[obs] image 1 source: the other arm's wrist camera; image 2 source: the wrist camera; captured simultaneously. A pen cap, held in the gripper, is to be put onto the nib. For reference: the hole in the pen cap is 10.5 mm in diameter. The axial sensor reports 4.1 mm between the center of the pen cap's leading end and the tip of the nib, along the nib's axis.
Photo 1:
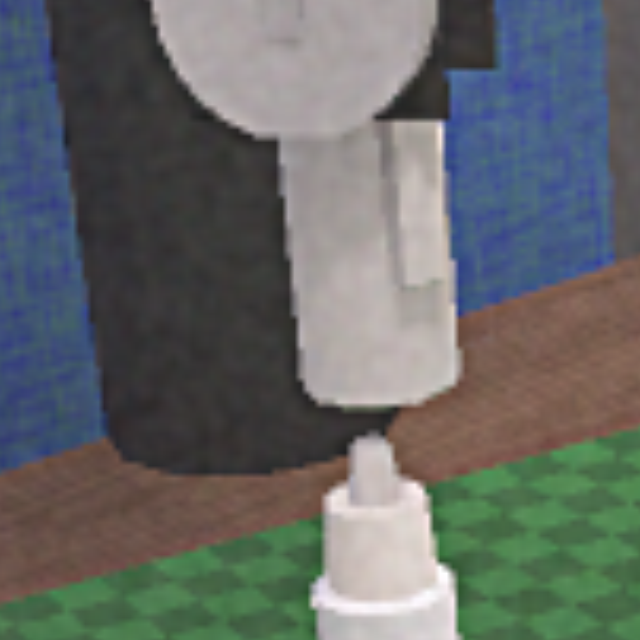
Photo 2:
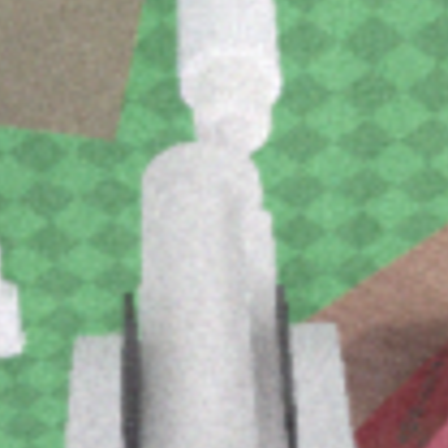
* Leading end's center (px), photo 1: (381, 380)
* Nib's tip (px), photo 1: (370, 441)
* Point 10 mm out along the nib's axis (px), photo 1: (360, 332)
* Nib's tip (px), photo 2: (233, 158)
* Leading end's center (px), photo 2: (201, 182)
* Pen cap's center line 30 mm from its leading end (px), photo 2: (207, 387)
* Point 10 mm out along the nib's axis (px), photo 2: (237, 218)
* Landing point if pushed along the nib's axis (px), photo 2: (200, 159)
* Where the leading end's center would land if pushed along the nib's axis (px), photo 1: (385, 424)

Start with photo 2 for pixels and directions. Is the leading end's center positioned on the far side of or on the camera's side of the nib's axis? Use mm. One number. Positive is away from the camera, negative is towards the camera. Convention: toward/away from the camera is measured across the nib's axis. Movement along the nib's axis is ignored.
0

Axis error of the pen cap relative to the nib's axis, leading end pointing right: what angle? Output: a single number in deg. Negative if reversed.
0

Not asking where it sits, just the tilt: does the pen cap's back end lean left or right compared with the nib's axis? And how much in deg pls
0°

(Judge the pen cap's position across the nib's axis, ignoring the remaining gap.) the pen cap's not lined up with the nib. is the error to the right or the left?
to the left

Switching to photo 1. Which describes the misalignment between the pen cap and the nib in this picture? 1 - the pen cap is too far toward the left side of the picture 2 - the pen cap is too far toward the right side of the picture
2
